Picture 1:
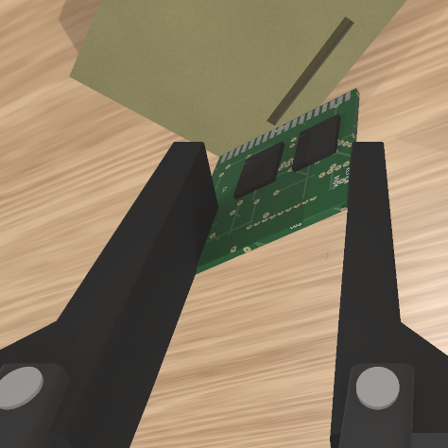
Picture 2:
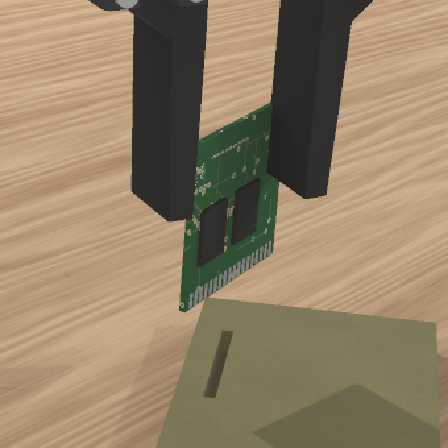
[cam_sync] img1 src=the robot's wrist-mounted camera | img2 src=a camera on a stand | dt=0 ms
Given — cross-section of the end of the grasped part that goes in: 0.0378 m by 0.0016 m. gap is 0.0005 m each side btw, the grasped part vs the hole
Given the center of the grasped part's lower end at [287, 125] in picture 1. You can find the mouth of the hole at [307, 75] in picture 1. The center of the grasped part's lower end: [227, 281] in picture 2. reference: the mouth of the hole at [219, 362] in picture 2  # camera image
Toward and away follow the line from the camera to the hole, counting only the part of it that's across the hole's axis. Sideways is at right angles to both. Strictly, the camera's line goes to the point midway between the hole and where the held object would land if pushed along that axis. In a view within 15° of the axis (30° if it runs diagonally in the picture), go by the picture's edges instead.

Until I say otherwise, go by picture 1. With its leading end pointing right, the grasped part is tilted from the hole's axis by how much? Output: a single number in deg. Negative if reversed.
-2
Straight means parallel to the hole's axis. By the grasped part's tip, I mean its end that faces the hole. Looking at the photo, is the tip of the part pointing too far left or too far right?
It's pointing too far left.
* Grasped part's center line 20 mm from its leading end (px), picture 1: [273, 178]
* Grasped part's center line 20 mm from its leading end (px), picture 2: [234, 199]
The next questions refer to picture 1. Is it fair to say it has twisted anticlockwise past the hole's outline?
No
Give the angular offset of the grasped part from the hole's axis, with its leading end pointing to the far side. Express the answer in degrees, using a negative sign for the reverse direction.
6
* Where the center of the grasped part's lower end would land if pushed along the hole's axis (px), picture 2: [220, 357]
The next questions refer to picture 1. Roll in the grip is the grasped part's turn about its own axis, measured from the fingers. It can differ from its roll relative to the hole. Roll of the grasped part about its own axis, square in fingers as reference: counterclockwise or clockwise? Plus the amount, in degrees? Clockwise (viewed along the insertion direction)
29° counterclockwise
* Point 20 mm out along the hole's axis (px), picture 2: [227, 278]
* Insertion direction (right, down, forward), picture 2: [-0.12, 0.96, 0.25]
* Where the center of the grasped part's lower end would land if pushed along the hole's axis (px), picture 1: [301, 83]
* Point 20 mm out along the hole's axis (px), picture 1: [292, 122]
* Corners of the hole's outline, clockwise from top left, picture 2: [222, 330], [233, 331], [215, 398], [202, 396]
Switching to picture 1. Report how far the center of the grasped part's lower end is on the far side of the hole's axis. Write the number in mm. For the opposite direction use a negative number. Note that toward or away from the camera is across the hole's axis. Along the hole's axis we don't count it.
2.8
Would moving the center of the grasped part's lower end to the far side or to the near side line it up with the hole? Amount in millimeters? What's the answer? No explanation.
2.8 mm to the near side
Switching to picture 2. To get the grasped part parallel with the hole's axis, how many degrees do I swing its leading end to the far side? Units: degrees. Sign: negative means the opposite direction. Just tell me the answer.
-6
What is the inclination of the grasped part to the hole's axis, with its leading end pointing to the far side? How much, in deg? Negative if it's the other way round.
6
